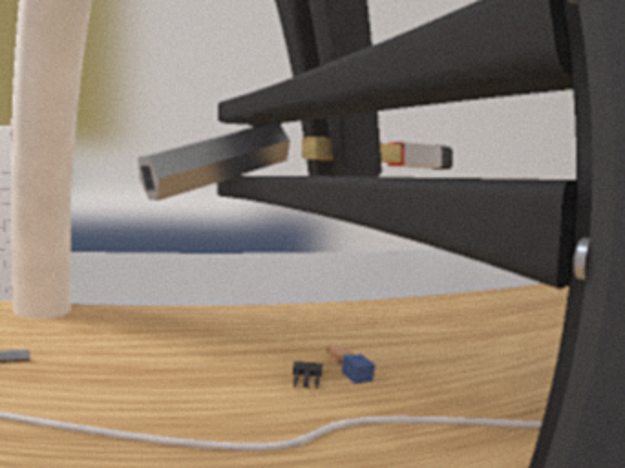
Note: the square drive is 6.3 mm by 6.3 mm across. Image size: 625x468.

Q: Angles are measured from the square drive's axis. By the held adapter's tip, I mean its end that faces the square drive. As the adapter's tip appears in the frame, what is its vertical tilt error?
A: Tip tilted up
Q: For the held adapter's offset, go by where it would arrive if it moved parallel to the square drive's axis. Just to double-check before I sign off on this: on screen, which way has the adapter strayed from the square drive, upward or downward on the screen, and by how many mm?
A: Upward, 1 mm
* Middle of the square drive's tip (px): (308,147)
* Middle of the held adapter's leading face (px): (277,141)
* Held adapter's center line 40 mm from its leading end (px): (152,177)
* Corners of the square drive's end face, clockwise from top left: (301,137), (315,136), (315,158), (301,158)
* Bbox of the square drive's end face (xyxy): [301, 136, 315, 158]
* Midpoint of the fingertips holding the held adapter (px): (240,150)
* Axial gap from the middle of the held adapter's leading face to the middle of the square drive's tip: 12 mm
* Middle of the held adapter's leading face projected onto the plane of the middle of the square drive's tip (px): (309,143)
